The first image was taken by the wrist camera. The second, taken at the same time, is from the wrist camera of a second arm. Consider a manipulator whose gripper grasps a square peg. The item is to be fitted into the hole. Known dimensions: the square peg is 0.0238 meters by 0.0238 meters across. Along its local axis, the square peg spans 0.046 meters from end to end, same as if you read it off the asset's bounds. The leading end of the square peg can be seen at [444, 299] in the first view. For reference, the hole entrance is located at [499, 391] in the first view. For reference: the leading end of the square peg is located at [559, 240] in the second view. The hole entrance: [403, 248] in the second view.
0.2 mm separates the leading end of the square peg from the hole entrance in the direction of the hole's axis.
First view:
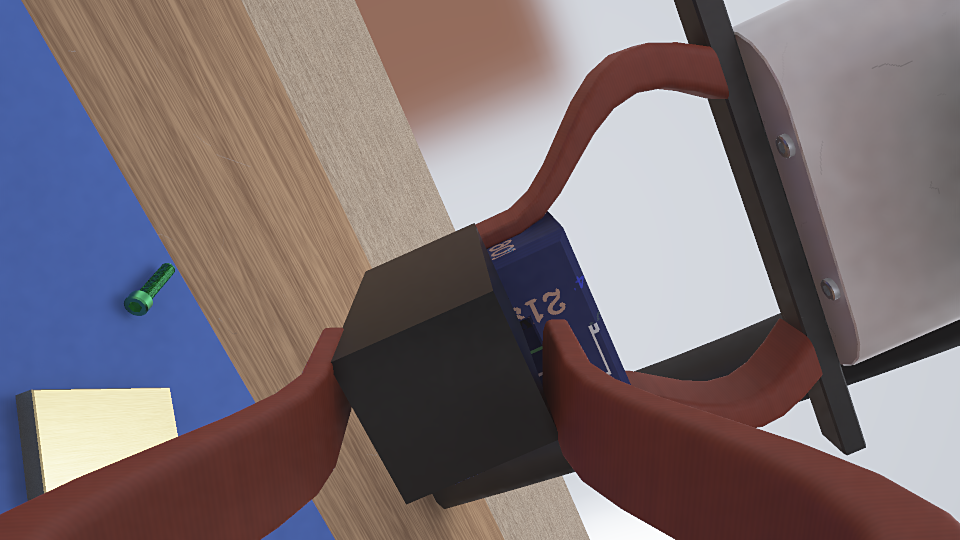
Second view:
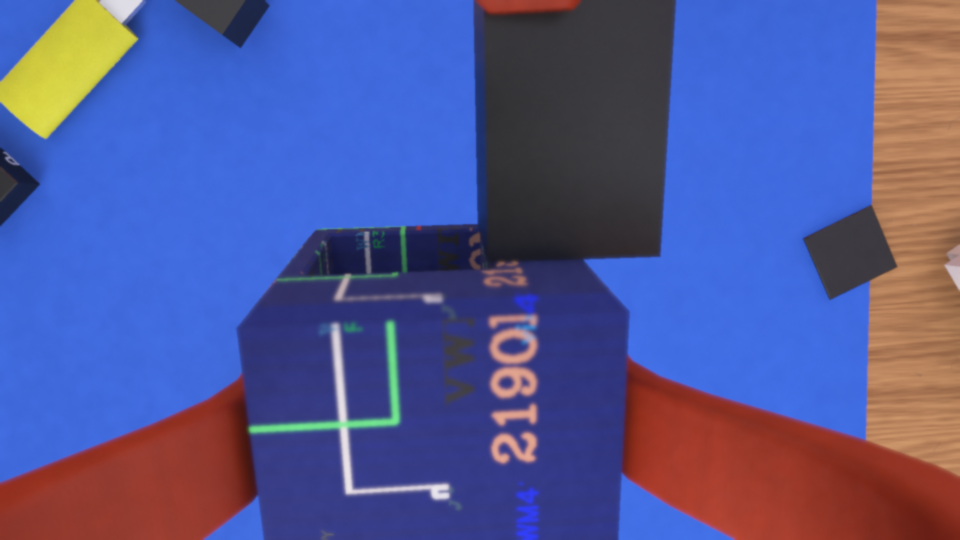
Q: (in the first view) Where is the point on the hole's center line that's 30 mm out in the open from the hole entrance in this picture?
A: [515, 470]

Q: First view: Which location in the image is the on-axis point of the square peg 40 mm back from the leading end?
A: [447, 383]

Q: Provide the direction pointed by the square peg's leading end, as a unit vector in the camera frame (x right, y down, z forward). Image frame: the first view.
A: [-0.07, -0.27, 0.96]

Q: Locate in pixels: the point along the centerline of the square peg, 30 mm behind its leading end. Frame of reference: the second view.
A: [562, 32]

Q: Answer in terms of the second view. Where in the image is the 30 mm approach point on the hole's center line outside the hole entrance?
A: [392, 34]

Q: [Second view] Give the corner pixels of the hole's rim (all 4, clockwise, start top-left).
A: [330, 233], [479, 228], [494, 268], [303, 275]

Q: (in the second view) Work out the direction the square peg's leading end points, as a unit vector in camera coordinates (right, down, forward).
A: [0.02, 0.96, 0.28]

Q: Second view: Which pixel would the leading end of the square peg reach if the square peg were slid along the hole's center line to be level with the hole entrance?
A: [559, 241]

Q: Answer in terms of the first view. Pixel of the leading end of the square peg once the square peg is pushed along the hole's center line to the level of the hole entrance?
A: [444, 298]

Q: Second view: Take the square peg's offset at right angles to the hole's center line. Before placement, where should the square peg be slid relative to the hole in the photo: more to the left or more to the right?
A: It should be slid more to the left.

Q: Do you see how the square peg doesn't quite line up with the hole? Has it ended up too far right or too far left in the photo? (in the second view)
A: It's ended up too far right.

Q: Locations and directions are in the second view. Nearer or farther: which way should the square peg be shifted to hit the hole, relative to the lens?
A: Nearer

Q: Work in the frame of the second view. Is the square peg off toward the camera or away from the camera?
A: away from the camera

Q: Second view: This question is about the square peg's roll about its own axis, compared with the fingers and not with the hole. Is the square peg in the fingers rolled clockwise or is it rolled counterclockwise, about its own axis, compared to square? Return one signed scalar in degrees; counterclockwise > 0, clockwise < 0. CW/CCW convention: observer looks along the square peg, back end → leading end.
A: +23

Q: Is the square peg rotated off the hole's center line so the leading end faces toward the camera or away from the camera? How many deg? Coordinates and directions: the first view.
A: 0 degrees
